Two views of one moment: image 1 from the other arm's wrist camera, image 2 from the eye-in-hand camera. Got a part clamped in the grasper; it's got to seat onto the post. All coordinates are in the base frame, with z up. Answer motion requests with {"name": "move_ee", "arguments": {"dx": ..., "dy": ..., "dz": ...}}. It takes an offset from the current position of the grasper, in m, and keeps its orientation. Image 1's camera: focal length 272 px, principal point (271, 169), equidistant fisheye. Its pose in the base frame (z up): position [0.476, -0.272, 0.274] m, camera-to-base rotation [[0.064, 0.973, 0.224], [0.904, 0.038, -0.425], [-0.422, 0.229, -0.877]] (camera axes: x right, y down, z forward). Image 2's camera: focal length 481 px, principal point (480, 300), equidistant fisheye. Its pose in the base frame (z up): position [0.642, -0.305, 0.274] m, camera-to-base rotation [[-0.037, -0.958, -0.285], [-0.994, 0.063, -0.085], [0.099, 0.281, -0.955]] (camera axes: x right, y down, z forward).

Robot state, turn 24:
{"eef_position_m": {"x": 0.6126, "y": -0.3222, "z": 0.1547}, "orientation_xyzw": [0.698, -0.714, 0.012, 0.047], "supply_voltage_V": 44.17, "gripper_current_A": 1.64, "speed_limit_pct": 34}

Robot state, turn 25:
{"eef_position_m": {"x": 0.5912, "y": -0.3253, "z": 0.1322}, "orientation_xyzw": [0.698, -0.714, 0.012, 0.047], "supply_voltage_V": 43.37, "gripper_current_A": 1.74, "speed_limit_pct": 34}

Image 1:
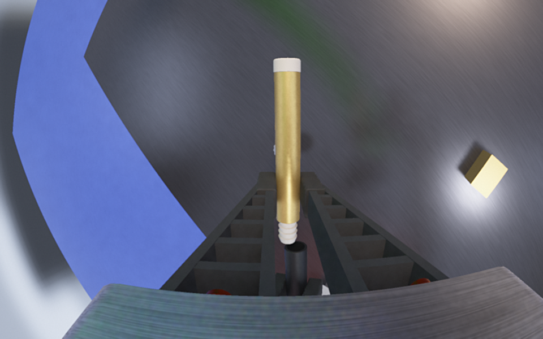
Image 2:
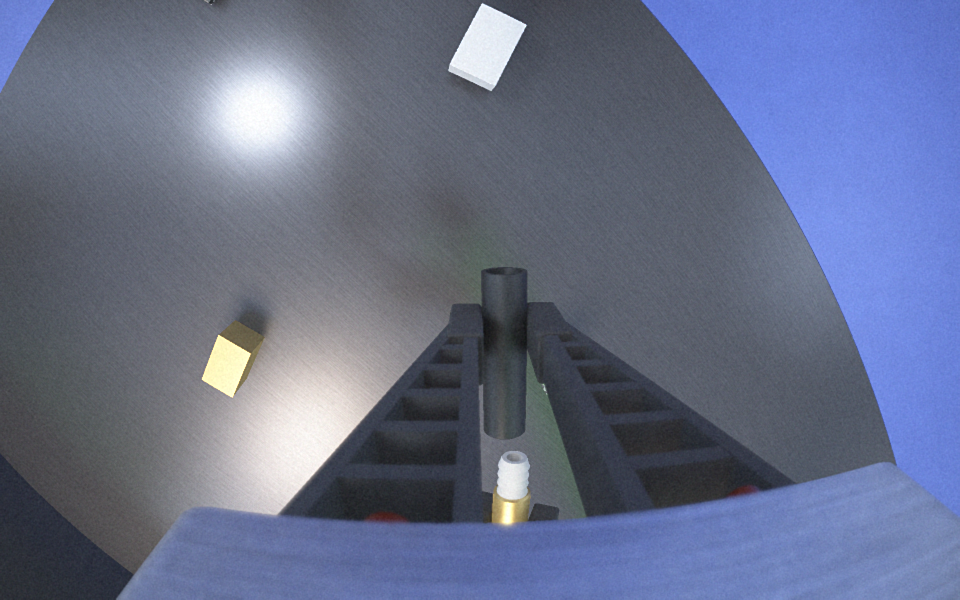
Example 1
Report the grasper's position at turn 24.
{"x": 0.6126, "y": -0.3222, "z": 0.1547}
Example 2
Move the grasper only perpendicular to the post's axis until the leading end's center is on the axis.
{"name": "move_ee", "arguments": {"dx": 0.0000, "dy": -0.0028, "dz": 0.0060}}
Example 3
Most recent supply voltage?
43.37 V
